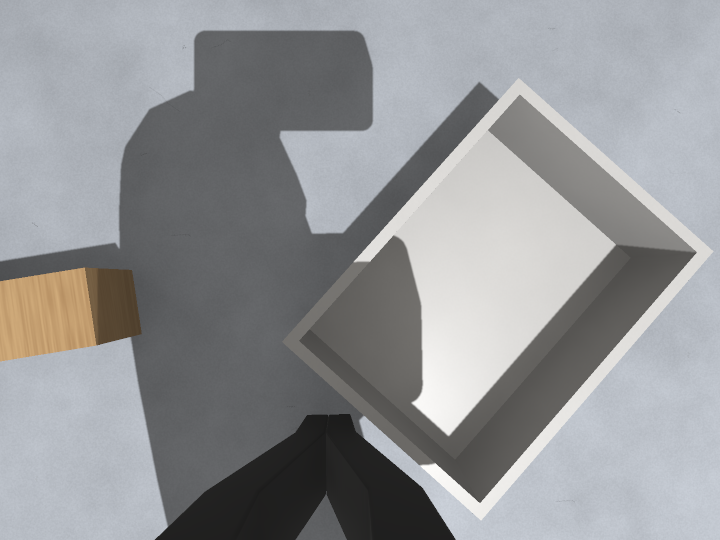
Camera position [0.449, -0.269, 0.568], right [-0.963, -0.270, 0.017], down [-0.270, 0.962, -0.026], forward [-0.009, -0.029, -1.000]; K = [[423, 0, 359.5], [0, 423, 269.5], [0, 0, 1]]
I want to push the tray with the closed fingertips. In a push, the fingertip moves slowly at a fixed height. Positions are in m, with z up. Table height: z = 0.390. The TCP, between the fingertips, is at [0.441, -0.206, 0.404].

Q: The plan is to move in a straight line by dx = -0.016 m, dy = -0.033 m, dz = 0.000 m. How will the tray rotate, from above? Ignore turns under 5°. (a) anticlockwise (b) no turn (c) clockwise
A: b

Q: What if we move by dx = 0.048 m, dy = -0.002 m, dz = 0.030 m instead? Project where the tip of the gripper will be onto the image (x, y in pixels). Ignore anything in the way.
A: [176, 433]

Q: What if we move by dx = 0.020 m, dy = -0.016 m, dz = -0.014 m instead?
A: [295, 381]

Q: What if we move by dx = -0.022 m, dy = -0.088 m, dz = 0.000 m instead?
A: [445, 237]

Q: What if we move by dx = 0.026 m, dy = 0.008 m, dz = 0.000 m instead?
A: [258, 445]
